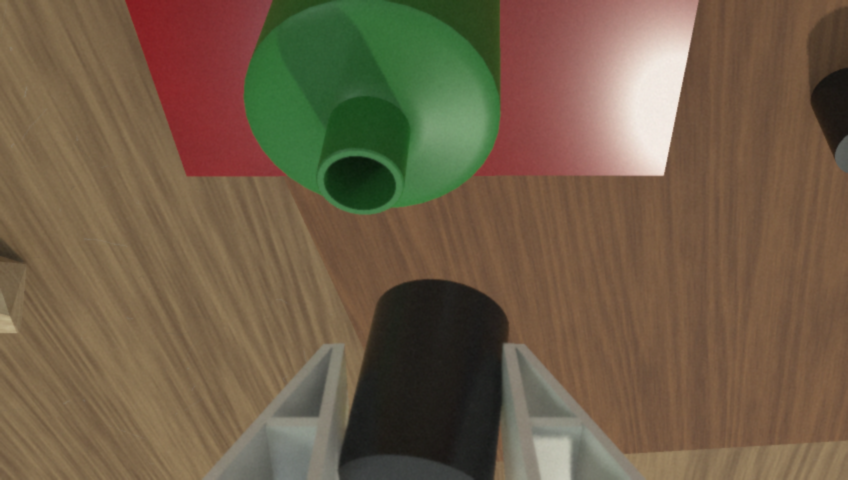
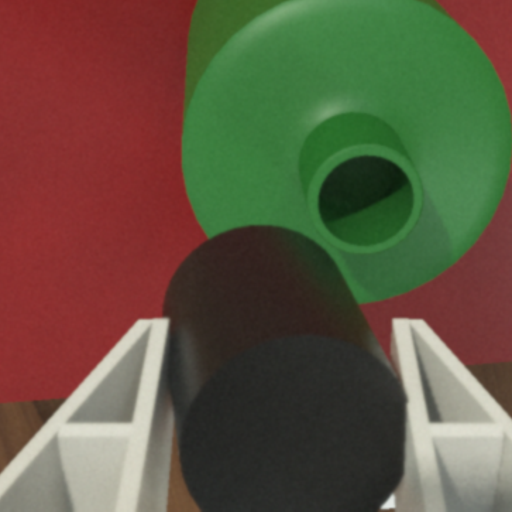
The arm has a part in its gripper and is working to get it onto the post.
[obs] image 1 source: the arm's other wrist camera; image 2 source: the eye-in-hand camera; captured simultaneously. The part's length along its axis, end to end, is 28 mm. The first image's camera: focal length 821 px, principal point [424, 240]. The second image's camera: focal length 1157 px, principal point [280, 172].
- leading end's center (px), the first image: [441, 321]
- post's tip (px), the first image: [359, 183]
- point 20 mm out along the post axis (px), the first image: [345, 264]
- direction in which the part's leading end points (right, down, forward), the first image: [0.15, -0.73, 0.66]
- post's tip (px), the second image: [365, 201]
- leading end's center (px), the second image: [256, 312]
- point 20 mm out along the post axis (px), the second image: [387, 259]
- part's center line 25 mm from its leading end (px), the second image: [292, 425]
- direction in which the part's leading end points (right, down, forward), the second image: [-0.15, -0.29, 0.94]
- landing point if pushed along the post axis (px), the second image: [246, 209]
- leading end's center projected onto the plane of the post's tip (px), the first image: [449, 184]
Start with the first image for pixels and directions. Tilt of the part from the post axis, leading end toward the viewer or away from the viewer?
toward
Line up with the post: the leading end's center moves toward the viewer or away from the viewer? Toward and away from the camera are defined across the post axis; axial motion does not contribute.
away
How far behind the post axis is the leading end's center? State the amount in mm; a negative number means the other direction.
-2.6
